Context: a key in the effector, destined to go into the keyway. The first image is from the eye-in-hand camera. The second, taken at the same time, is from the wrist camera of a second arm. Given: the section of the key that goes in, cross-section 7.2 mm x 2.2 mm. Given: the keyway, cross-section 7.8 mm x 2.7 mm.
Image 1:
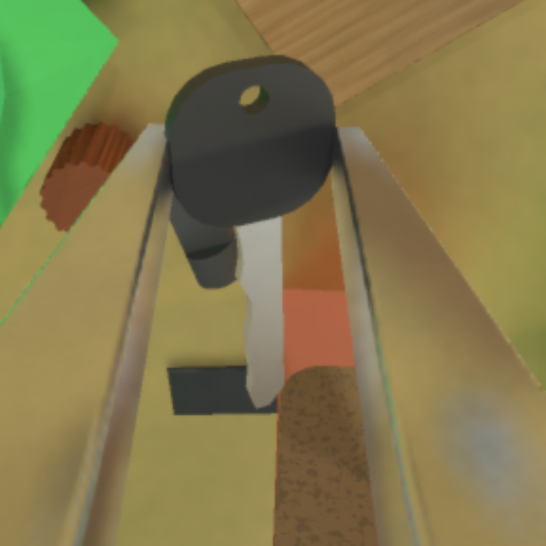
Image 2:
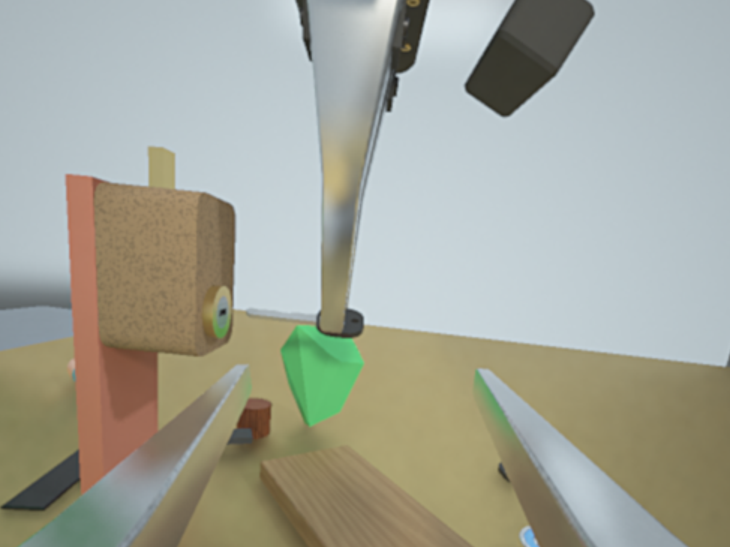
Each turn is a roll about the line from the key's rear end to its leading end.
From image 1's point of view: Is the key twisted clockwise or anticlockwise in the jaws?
anticlockwise
